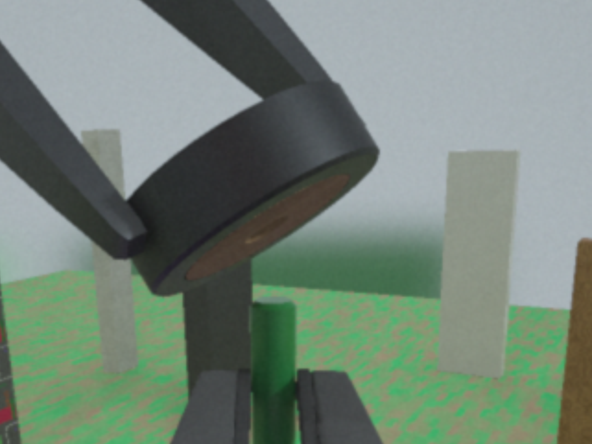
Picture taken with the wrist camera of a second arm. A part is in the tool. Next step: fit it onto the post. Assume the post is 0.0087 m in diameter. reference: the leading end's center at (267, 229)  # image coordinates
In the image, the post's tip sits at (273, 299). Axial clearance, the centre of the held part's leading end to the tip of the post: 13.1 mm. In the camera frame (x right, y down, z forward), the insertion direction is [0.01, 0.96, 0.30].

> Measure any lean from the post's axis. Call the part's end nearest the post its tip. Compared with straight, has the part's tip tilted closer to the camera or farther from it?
Closer to the camera.

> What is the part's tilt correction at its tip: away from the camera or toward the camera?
The tip needs 17° away from the camera.

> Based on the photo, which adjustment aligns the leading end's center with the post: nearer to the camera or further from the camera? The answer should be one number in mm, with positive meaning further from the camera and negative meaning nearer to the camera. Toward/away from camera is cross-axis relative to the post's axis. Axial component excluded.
2.6

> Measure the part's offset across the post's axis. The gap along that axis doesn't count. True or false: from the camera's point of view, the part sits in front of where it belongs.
True

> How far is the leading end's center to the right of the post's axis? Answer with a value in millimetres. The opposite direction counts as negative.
-1.0

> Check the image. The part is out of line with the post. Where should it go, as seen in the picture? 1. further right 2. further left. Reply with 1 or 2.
1

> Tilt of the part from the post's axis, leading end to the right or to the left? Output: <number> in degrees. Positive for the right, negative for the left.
31

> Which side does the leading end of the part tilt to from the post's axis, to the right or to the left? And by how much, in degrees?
31 degrees right

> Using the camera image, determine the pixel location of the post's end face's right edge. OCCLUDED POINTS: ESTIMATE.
(291, 299)

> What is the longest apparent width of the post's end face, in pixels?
36

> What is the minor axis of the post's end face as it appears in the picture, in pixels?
7

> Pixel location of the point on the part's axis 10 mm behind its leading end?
(237, 181)

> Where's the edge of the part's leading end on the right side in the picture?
(380, 160)

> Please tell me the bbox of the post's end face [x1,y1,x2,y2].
[255, 296, 291, 303]

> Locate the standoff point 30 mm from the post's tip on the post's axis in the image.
(272, 128)

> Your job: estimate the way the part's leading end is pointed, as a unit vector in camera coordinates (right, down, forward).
[0.52, 0.86, 0.00]

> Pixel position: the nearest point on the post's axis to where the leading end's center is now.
(272, 228)

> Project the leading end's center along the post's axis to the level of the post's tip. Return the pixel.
(267, 302)
